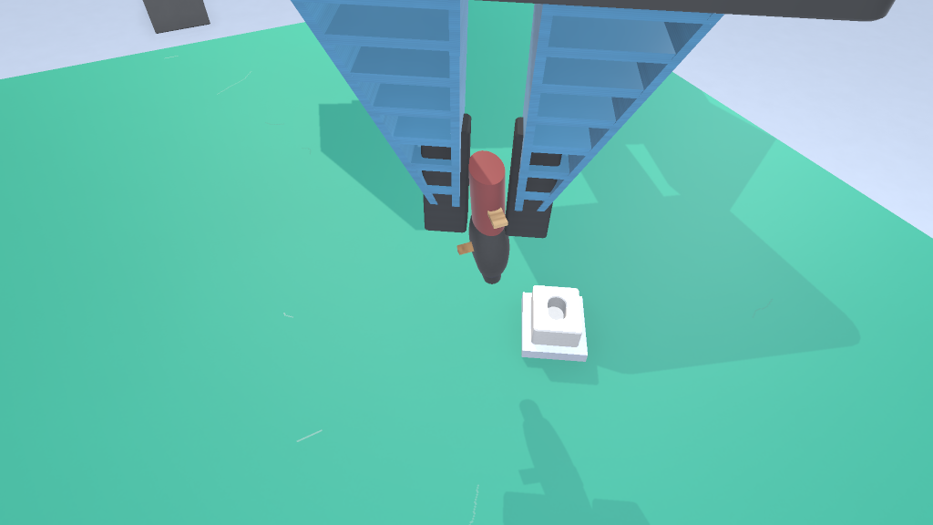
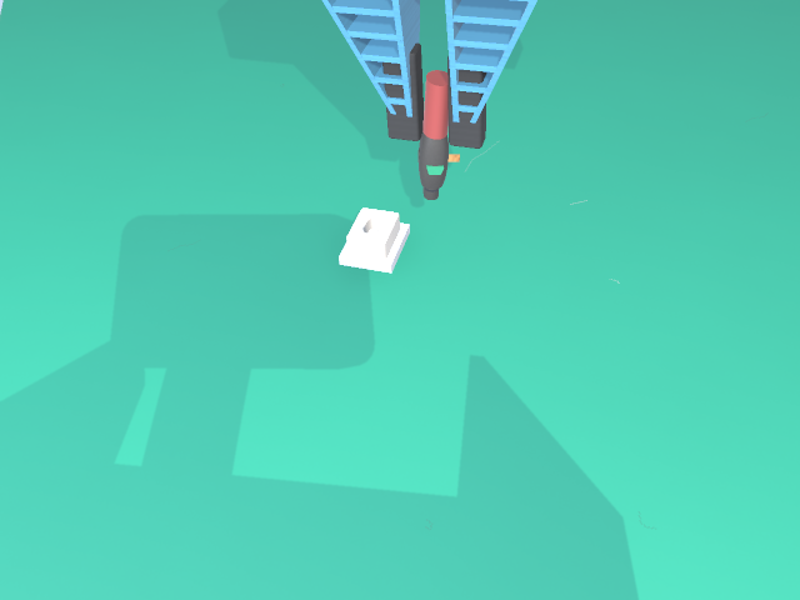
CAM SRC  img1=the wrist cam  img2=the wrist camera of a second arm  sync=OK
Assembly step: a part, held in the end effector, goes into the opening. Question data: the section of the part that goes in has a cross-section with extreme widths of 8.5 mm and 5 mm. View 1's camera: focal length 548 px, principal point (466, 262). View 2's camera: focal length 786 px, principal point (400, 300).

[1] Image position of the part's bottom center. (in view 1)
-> (490, 272)
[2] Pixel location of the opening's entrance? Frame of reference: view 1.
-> (557, 308)
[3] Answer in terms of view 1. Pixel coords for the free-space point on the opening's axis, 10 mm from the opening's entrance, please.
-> (562, 287)
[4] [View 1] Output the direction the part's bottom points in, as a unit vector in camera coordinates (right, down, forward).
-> [0.06, 0.59, 0.81]
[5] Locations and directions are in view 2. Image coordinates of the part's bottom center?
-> (430, 193)
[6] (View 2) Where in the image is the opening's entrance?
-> (372, 225)
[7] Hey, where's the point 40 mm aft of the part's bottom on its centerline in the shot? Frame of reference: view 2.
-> (439, 82)
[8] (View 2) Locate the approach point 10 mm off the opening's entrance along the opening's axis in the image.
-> (370, 203)
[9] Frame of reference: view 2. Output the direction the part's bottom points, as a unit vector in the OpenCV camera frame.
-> [-0.04, 0.77, 0.64]
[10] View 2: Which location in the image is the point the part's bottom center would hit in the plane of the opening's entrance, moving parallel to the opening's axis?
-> (432, 230)
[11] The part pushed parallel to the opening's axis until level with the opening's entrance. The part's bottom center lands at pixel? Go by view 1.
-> (487, 307)
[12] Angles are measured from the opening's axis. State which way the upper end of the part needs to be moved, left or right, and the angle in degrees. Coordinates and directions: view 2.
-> Left, 6 degrees
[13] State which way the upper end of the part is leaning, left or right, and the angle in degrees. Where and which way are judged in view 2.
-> Right, 6 degrees
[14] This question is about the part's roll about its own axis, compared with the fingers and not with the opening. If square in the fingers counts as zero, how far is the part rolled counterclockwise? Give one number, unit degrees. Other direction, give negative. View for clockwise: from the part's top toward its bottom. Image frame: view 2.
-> 21
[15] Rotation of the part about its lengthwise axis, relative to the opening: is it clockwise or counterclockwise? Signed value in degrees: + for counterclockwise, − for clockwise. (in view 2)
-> 21
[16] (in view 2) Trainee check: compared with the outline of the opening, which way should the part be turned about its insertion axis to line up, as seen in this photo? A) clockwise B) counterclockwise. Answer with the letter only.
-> A
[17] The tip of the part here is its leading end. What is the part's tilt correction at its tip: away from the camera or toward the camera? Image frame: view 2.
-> The tip needs 5° away from the camera.
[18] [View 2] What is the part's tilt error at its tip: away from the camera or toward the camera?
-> The tip is off by 5° toward the camera.
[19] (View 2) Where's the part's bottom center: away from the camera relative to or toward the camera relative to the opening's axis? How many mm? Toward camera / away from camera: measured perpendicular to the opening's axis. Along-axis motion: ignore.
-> Toward, 6 mm
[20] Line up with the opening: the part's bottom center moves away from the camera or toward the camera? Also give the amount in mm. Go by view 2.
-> Away, 6 mm
